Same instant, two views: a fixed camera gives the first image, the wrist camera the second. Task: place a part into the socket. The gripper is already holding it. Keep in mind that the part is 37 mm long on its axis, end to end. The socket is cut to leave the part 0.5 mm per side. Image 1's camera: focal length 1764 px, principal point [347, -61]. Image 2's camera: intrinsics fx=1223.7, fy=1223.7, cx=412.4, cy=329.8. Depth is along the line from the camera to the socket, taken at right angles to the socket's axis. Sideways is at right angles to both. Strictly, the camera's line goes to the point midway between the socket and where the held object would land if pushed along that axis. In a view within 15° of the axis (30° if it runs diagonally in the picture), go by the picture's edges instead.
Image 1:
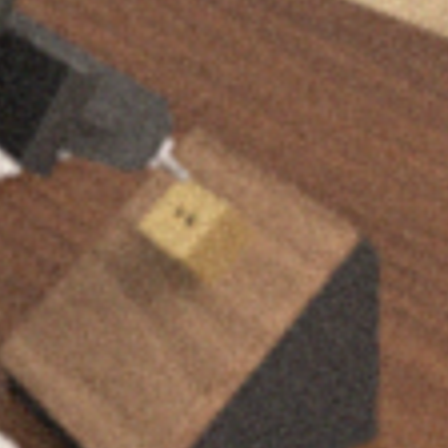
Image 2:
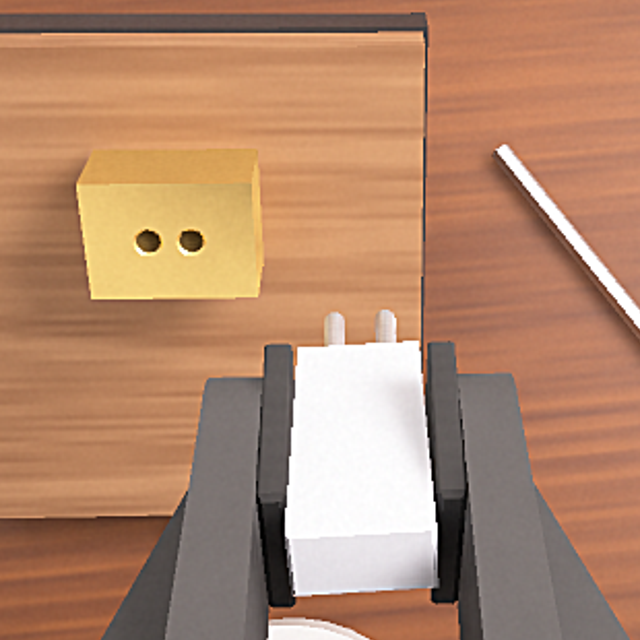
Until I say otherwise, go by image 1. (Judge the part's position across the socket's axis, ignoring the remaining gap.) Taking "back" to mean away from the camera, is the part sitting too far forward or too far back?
too far forward
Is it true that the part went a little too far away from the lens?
No
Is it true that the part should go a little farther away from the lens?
Yes
